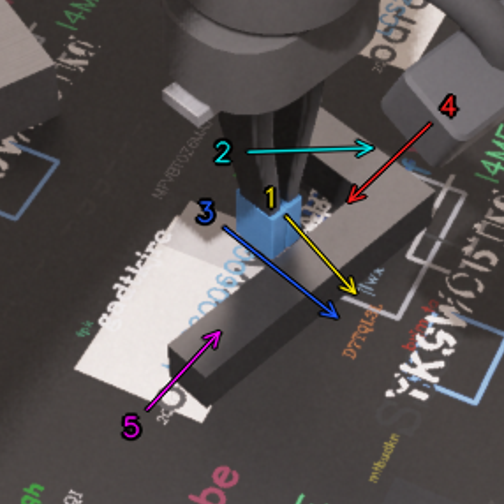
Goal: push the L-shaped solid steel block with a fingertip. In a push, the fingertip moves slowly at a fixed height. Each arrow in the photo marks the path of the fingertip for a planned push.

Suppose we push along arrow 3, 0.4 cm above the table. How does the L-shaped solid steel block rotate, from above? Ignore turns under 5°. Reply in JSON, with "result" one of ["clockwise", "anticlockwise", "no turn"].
{"result": "anticlockwise"}
